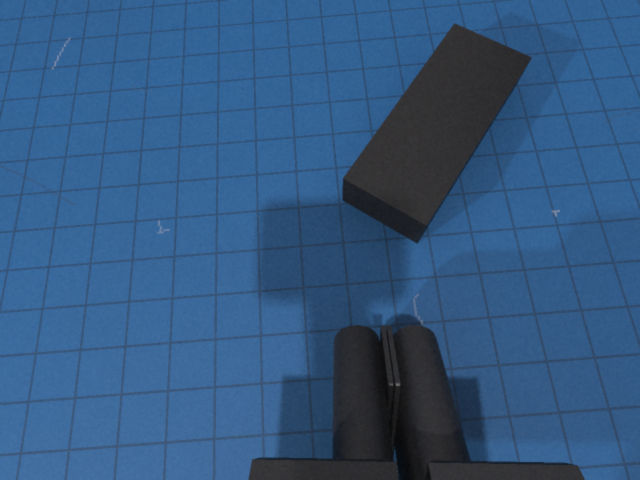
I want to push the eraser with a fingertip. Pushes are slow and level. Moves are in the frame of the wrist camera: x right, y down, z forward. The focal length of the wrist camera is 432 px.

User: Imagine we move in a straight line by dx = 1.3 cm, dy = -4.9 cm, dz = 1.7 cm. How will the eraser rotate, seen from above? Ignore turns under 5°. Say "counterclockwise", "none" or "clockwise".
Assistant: none
